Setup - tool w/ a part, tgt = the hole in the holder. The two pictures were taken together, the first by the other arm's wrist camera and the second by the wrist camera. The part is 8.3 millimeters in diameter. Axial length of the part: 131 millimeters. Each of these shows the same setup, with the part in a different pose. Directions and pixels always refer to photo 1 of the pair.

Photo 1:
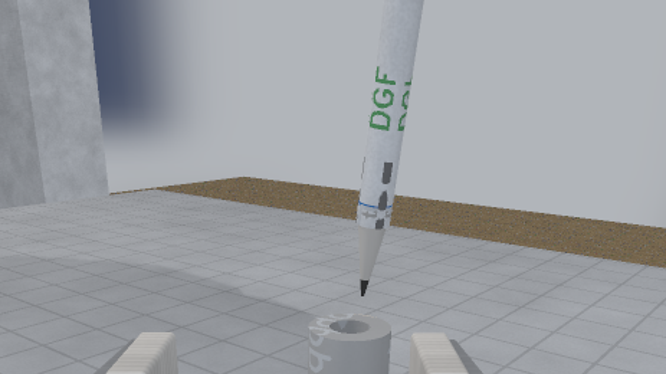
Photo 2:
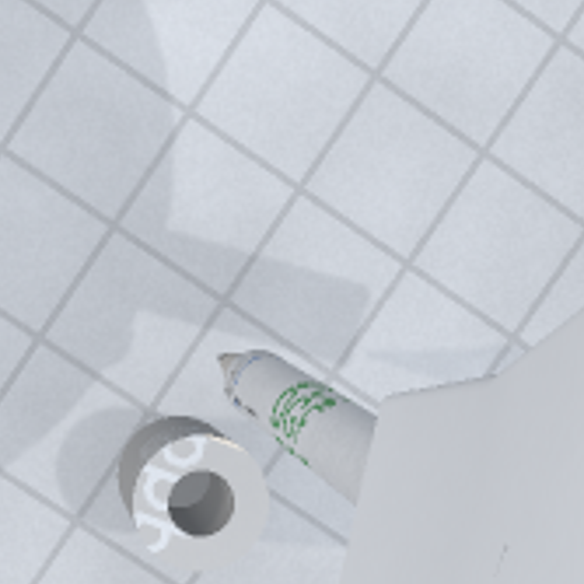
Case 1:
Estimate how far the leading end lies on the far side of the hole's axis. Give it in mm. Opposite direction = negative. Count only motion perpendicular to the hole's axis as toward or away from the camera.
20
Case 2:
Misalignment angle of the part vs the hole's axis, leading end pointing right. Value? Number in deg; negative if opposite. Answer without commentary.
-5
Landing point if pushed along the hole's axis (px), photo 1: (362,300)
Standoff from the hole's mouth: 1 mm

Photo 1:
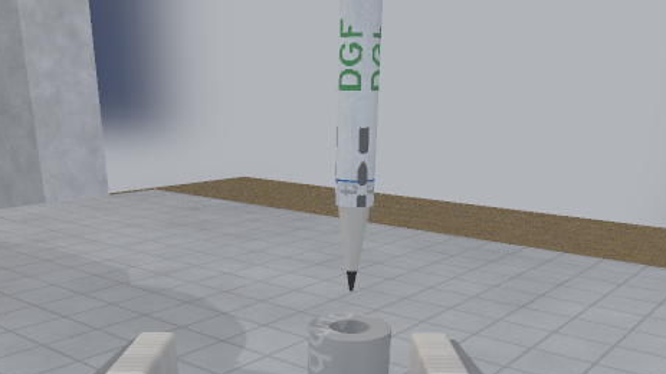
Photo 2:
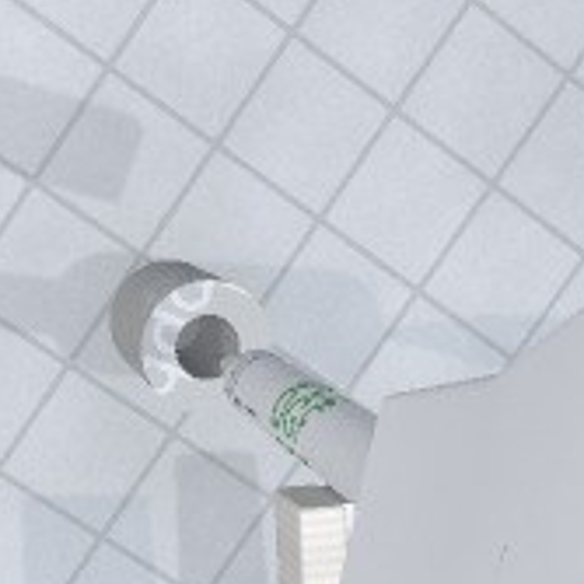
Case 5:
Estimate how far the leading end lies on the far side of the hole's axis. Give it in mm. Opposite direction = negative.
0
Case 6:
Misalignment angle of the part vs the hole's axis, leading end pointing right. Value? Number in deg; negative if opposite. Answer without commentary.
0
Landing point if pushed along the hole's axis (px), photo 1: (349,326)
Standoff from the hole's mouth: 9 mm

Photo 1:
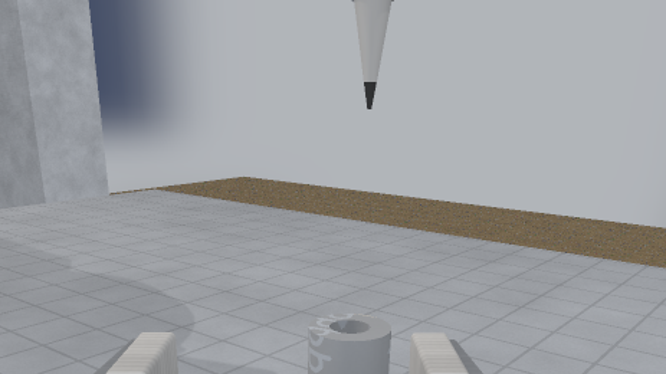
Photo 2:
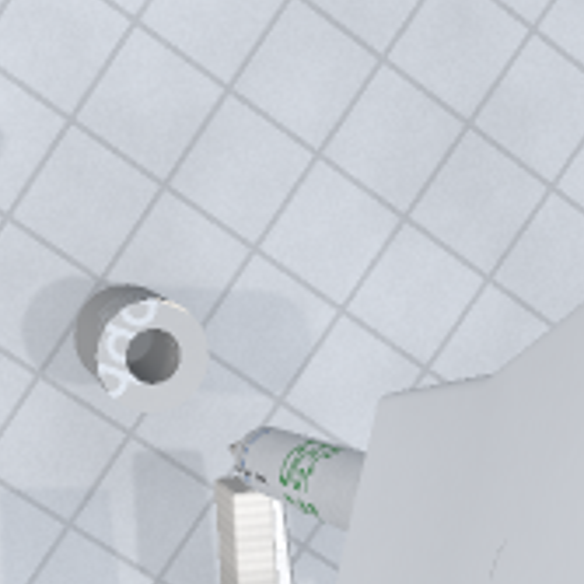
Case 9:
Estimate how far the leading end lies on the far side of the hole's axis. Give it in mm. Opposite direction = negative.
-6
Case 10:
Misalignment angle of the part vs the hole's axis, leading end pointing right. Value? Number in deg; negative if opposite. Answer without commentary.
0
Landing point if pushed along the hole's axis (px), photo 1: (359,336)
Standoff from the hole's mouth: 47 mm

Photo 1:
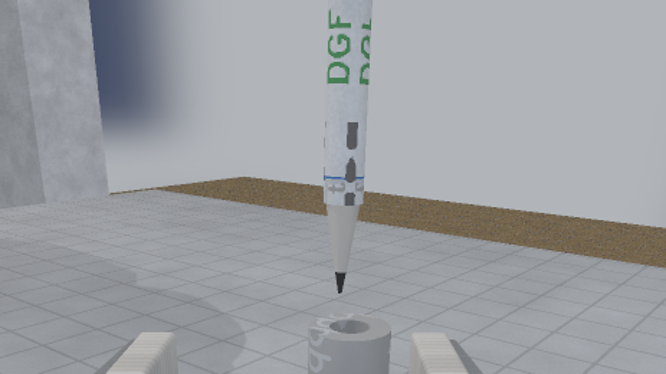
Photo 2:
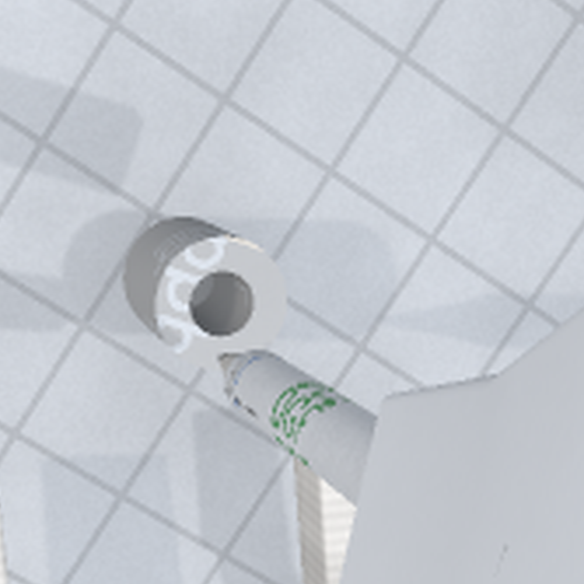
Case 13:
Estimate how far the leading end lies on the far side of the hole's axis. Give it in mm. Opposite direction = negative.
-6
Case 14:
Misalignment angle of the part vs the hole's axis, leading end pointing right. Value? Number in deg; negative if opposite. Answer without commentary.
0
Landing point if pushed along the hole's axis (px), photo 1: (338,334)
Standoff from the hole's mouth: 10 mm
